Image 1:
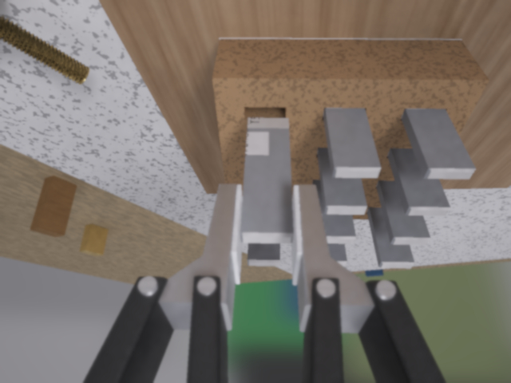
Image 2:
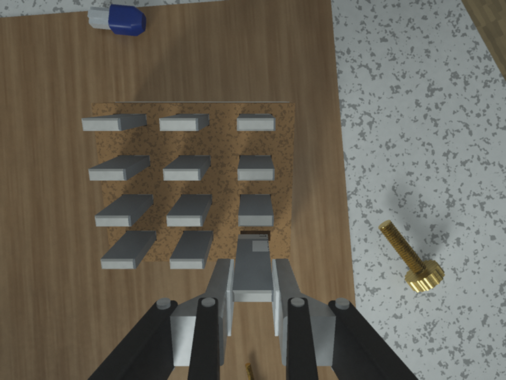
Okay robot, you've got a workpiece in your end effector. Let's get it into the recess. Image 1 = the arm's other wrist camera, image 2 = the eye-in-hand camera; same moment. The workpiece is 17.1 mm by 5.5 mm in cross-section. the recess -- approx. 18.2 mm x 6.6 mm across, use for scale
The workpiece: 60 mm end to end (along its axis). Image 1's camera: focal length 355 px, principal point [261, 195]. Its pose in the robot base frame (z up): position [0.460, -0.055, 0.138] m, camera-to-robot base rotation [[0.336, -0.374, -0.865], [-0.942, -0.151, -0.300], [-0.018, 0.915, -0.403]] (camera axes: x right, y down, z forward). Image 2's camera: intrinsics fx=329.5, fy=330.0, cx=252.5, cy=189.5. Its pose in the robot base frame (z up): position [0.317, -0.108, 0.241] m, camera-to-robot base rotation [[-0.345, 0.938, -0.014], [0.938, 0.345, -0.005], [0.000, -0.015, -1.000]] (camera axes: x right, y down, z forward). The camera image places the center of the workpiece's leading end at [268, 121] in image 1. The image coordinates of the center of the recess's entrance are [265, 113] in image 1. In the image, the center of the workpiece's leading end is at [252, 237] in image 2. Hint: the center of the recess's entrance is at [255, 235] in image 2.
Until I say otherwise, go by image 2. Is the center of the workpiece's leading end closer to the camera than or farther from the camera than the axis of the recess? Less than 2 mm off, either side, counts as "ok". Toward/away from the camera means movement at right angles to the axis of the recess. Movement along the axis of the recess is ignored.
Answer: ok
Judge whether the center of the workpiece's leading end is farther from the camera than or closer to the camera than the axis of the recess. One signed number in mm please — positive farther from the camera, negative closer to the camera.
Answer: -1
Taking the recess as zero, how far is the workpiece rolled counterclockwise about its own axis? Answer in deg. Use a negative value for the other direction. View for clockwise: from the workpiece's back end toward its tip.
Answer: 0
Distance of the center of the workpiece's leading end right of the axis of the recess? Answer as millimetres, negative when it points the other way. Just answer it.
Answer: -1
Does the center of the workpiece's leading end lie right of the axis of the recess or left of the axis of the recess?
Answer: Left
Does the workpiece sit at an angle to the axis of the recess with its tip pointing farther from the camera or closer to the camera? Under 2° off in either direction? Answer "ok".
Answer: ok
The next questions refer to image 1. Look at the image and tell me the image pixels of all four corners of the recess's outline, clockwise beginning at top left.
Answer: [244, 107], [286, 107], [285, 119], [244, 119]
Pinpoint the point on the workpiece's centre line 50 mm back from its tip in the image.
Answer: [267, 214]
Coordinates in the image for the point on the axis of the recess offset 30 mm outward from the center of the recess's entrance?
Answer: [264, 161]
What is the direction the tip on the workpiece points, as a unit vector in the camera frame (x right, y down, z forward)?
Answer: [0.02, -0.77, 0.64]
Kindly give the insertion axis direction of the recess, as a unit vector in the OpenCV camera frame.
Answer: [0.02, -0.77, 0.64]
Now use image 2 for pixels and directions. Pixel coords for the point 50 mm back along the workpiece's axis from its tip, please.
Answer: [252, 284]
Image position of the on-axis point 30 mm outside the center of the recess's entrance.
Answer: [255, 259]
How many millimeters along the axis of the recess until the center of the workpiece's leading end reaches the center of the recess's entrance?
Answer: 5 mm
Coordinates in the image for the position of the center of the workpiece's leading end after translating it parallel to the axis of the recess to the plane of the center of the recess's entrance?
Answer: [252, 234]
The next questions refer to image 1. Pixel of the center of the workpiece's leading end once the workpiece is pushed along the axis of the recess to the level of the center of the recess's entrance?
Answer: [268, 114]
